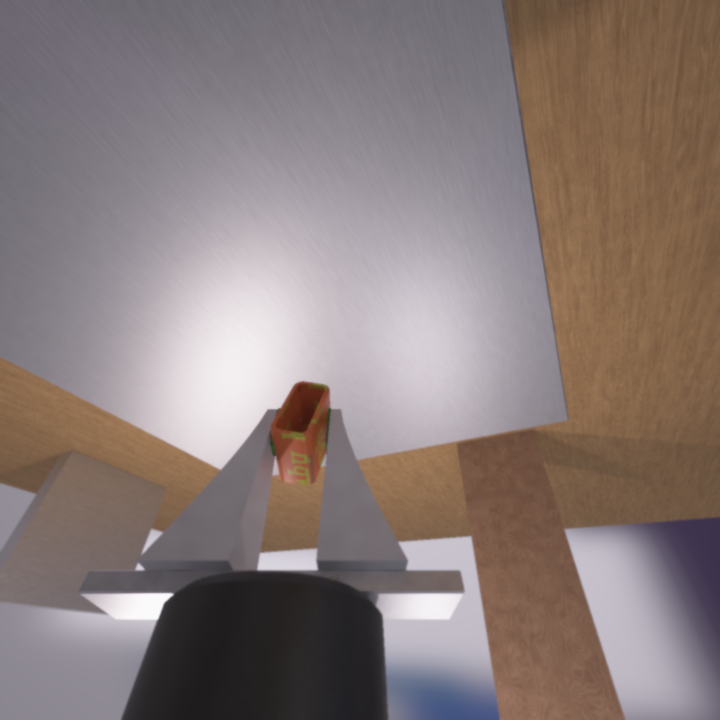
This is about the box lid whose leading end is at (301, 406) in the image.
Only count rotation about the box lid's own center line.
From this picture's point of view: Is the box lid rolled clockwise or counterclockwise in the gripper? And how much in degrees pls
12.7 deg clockwise

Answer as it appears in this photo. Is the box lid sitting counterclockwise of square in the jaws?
no
